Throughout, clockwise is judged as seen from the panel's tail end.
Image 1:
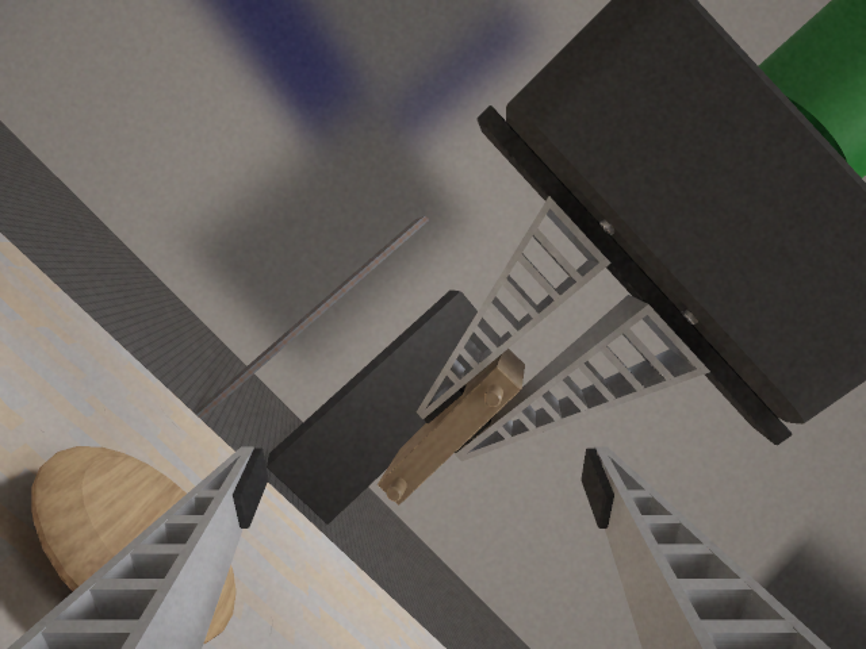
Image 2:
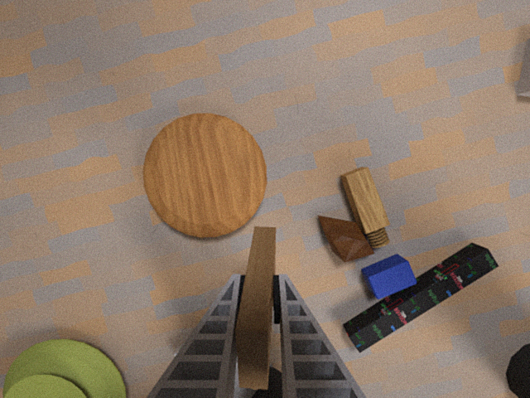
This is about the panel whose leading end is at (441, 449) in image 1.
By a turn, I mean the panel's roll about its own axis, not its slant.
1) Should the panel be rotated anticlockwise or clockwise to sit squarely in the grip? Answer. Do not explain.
anticlockwise

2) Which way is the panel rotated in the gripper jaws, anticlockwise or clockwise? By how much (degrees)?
clockwise, 4°
